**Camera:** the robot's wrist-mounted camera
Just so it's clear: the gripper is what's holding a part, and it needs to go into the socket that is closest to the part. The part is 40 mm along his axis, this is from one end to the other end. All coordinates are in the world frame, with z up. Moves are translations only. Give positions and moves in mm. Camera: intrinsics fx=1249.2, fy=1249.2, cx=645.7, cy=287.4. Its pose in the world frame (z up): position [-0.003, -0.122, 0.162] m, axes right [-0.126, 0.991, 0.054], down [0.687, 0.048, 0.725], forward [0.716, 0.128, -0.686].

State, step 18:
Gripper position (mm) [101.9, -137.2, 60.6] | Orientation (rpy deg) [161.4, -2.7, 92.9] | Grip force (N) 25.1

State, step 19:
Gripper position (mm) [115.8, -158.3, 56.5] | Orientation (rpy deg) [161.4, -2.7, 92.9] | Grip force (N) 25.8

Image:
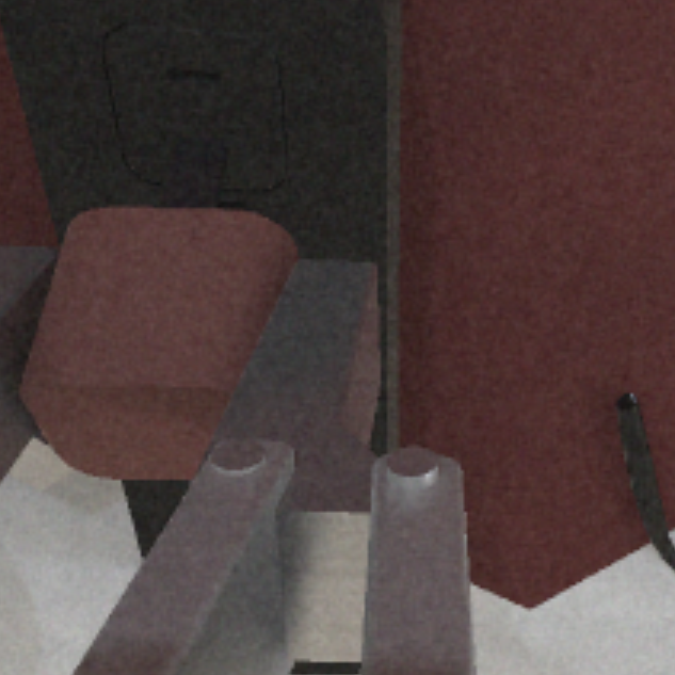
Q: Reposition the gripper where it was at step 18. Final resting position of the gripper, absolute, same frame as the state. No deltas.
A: [101.9, -137.2, 60.6]

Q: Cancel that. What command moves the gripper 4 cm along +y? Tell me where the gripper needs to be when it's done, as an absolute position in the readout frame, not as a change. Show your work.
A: Now at [115.8, -158.3, 56.5]
Move by [0.0, 40.0, 0.0]
x: 115.8 + 0.0 = 115.8
y: -158.3 + 40.0 = -118.3
z: 56.5 + 0.0 = 56.5
Answer: [115.8, -118.3, 56.5]

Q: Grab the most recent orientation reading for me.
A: [161.4, -2.7, 92.9]
